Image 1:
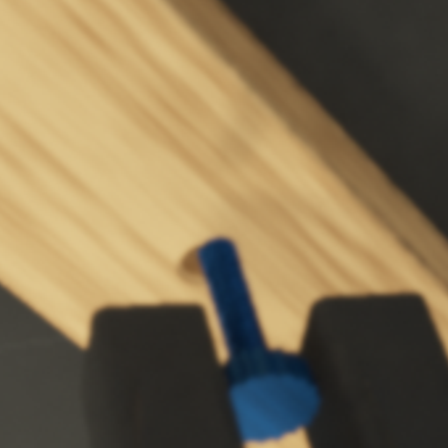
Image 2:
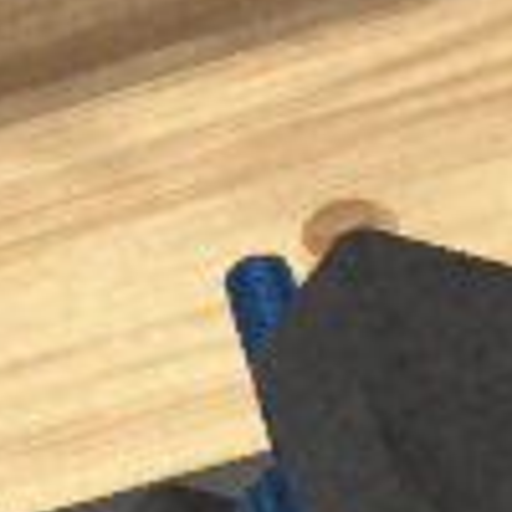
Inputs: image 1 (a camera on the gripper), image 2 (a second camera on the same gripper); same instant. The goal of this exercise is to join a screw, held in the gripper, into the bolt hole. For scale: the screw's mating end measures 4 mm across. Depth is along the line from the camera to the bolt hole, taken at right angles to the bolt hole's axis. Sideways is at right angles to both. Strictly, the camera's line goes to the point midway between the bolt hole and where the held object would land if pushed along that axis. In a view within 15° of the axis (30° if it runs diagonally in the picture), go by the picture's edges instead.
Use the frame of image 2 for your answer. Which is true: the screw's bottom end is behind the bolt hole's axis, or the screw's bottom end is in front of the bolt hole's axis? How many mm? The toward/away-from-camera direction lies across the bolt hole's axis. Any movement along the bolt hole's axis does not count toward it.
In front, 3.8 mm
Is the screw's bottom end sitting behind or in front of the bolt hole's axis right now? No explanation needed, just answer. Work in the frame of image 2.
In front
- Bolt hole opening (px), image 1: (206, 264)
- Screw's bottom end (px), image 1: (216, 249)
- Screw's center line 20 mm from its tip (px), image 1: (263, 402)
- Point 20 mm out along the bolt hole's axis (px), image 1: (249, 410)
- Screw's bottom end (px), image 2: (257, 275)
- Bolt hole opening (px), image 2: (344, 236)
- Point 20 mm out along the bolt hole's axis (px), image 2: (432, 490)
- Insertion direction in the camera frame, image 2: [-0.03, -0.71, 0.71]
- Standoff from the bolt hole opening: 4.6 mm
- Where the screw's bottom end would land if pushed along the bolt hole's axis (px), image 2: (240, 221)
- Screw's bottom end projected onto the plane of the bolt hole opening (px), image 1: (207, 218)
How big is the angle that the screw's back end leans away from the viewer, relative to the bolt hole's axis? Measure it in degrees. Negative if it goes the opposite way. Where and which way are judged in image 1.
0
